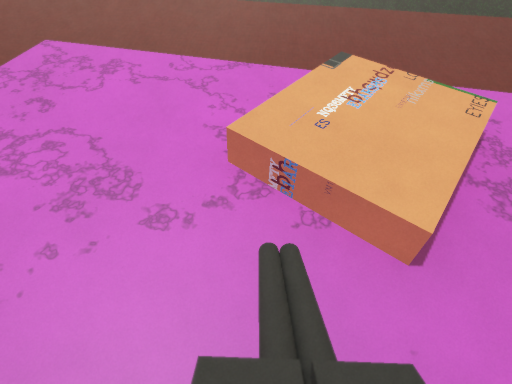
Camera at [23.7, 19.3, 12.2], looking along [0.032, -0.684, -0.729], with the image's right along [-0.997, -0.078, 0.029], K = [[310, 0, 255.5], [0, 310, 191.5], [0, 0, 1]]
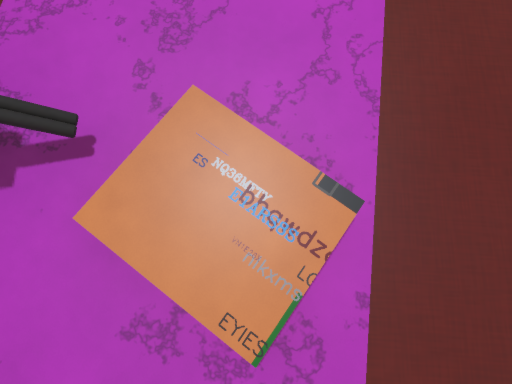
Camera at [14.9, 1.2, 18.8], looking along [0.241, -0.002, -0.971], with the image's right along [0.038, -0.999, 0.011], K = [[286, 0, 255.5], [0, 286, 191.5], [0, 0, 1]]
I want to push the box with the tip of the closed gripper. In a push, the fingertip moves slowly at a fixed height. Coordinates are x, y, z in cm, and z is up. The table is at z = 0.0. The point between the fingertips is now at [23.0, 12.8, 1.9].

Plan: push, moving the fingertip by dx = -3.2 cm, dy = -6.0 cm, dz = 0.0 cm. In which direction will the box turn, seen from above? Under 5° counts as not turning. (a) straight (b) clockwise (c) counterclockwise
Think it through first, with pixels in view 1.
The push goes from [278, 253] to [344, 157].
In view 1, it goes mostly up.
The center of mass is at [366, 130]. Projected to the push's height, it's at [369, 120].
The push's line passes through the center of mass.
Pushing up, through the center of mass, slides it with almost no turn.
Answer: a

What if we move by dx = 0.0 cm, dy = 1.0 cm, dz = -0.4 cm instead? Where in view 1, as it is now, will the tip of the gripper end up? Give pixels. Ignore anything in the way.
[276, 283]

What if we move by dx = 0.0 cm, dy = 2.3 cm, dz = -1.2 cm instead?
[274, 326]
